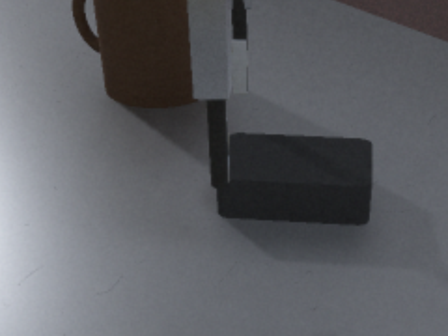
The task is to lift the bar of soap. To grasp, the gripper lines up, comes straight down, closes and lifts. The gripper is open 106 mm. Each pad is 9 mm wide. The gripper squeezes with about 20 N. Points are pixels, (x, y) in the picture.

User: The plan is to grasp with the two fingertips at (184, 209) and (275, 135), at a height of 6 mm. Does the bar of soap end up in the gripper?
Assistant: No.
